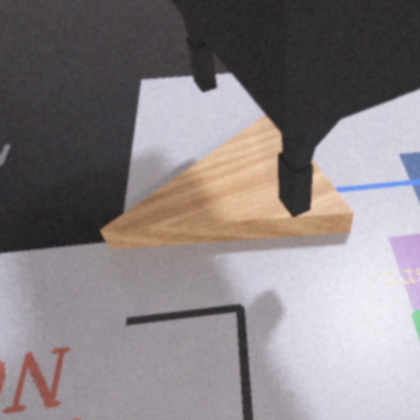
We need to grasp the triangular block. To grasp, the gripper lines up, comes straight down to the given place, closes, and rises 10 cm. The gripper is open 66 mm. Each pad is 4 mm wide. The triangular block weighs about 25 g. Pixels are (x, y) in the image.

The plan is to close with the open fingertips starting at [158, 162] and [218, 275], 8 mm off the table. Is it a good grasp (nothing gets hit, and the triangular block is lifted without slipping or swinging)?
Yes
